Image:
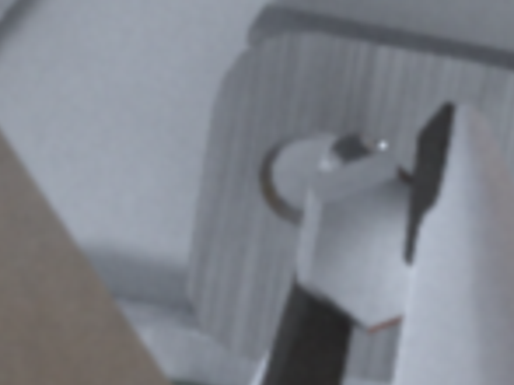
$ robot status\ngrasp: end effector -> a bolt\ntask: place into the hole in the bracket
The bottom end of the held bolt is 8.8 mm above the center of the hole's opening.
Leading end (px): (355, 167)
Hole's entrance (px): (310, 179)
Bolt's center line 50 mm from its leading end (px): (380, 245)
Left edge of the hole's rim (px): (271, 172)
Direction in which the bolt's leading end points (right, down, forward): [-0.14, -0.16, 0.98]
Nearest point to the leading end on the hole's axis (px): (306, 195)

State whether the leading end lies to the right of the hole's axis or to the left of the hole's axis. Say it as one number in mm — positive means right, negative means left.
7

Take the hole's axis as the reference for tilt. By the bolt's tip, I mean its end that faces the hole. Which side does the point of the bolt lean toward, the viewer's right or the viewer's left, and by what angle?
The viewer's left, 4°

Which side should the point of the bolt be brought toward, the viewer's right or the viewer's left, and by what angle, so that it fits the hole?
The viewer's right, 4°

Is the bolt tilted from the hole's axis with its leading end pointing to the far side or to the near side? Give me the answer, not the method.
Far side

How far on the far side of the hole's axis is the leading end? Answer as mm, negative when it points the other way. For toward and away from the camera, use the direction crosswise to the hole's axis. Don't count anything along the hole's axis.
-6

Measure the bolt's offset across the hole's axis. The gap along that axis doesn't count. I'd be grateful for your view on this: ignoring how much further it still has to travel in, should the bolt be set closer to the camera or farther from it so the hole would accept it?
farther
